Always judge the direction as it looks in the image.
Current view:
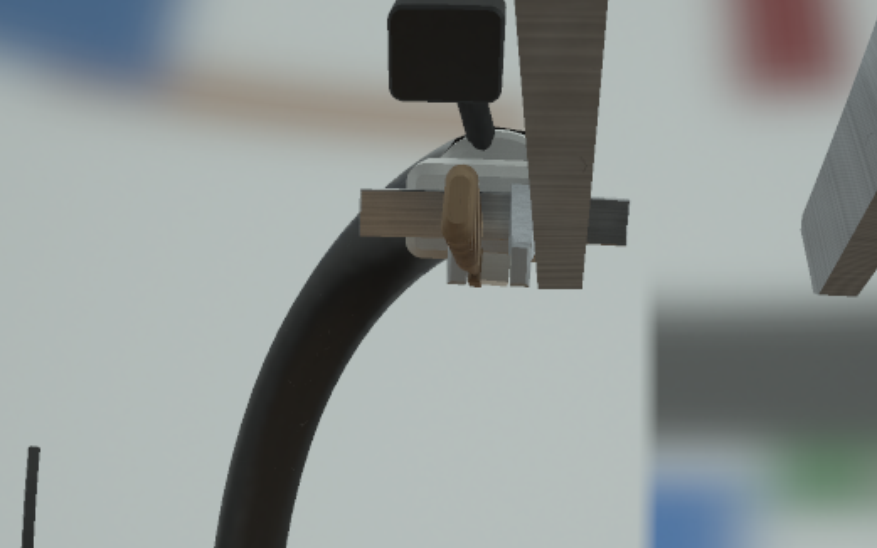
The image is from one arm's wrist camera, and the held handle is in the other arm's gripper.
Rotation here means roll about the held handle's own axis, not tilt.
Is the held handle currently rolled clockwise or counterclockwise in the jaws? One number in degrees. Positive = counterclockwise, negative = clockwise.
-3
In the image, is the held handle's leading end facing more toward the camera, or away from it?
toward
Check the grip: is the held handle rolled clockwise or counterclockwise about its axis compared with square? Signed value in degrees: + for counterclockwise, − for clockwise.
-3
